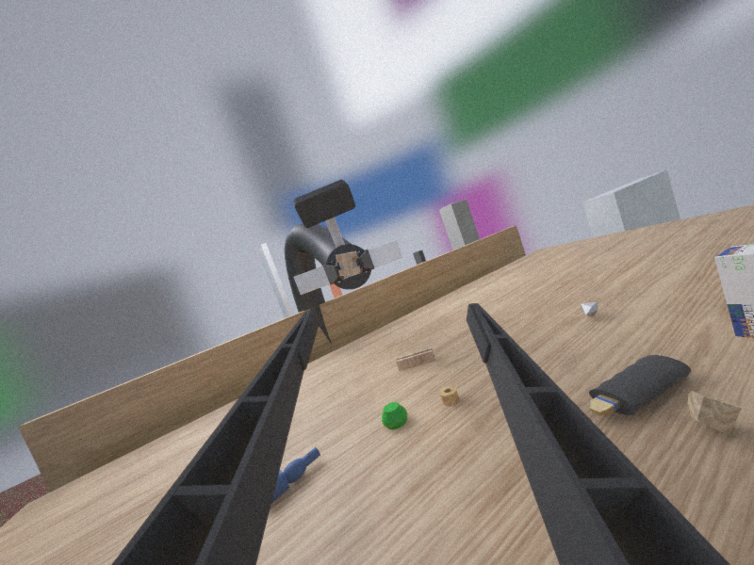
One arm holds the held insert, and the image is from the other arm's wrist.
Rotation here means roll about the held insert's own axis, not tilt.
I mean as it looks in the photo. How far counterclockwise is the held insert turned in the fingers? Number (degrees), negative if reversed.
-9
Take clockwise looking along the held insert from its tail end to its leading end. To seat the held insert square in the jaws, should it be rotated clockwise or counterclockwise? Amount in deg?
Clockwise, 9°
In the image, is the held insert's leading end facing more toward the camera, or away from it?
Toward
